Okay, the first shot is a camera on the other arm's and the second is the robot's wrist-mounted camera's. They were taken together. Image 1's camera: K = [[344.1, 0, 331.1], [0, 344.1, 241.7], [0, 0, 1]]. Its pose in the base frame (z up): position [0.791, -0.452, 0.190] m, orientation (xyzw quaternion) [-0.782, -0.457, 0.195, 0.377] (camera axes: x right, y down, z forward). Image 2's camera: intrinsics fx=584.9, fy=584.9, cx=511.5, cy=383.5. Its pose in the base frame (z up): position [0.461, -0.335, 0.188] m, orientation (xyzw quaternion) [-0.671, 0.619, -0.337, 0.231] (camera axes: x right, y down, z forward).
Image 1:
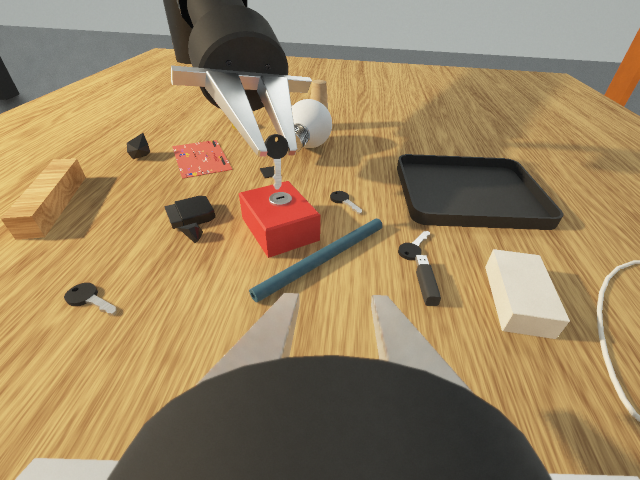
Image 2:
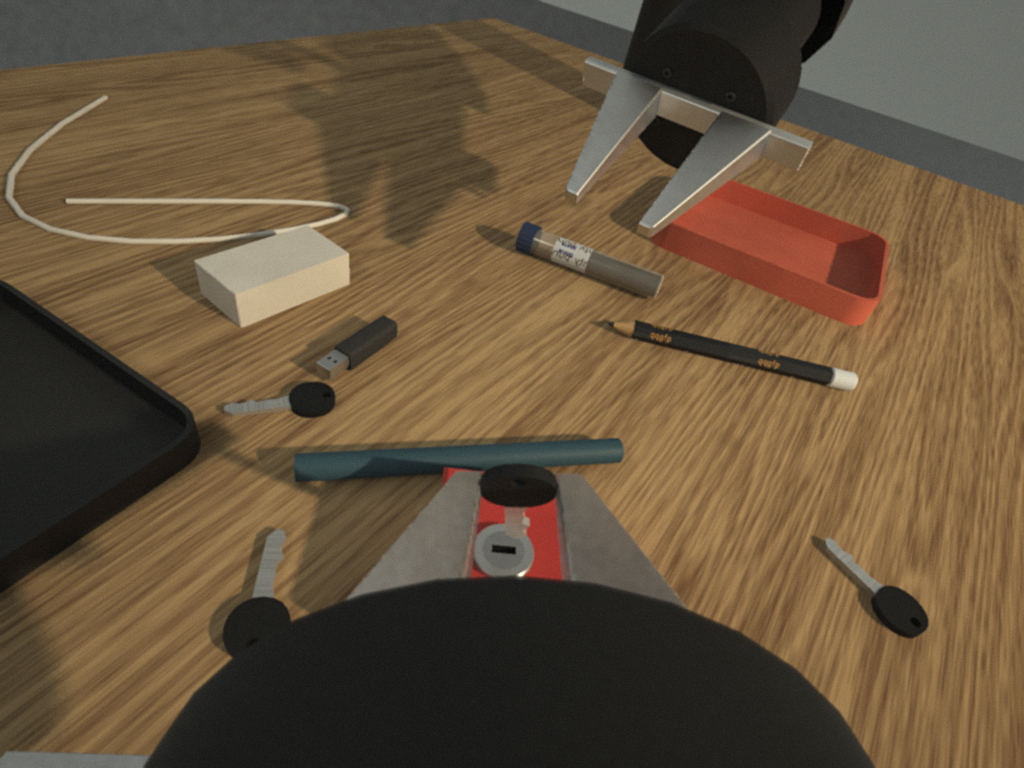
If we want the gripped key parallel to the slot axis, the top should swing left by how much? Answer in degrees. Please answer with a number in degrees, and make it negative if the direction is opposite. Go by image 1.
4
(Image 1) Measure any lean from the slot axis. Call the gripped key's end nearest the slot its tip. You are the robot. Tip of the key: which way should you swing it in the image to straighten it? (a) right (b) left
a
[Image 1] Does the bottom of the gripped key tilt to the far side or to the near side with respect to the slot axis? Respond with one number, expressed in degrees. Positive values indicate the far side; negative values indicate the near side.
-16
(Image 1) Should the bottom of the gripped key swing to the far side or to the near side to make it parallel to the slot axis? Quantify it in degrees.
16° to the far side
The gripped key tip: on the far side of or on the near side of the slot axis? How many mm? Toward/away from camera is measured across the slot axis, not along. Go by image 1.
0.8 mm to the near side
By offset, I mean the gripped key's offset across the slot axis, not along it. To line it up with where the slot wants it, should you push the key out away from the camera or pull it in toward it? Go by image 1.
Push out
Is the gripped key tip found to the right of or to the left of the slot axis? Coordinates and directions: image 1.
left
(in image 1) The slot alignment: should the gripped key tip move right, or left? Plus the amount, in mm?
2.6 mm right
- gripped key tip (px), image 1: x=276, y=189
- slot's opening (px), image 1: x=280, y=197
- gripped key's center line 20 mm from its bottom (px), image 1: x=276, y=164
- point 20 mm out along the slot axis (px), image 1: x=279, y=176
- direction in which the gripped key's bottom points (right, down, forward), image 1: [-0.06, 0.92, 0.40]
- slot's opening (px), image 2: x=503, y=549
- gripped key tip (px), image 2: x=517, y=534
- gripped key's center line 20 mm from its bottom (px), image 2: x=518, y=508
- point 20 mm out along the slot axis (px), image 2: x=514, y=511
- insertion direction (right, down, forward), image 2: [-0.17, 0.73, 0.67]
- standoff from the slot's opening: 9.0 mm
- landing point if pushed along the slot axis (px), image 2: x=512, y=550
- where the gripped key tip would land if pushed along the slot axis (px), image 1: x=277, y=198
